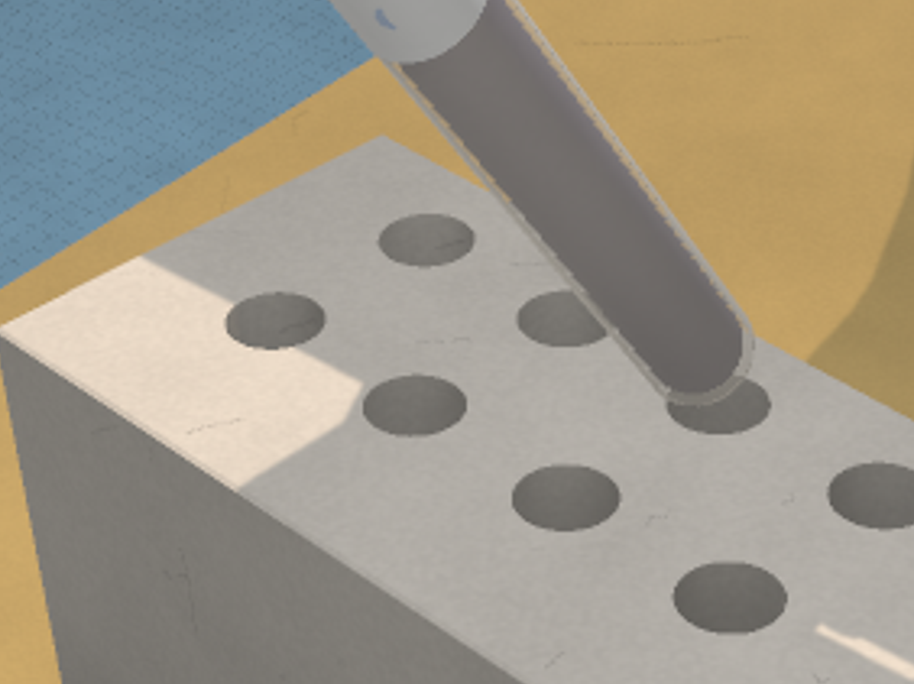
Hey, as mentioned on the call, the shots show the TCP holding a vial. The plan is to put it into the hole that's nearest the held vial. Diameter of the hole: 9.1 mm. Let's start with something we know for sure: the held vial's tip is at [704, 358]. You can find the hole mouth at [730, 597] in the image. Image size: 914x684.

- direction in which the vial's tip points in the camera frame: [0.40, 0.26, 0.88]
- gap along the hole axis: 22.7 mm
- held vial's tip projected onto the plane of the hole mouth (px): [696, 599]
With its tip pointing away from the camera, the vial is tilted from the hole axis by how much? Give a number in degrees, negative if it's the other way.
29
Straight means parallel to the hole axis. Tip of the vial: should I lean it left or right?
Left.
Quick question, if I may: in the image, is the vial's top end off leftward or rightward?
It is off 21° leftward.
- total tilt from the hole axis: 35°
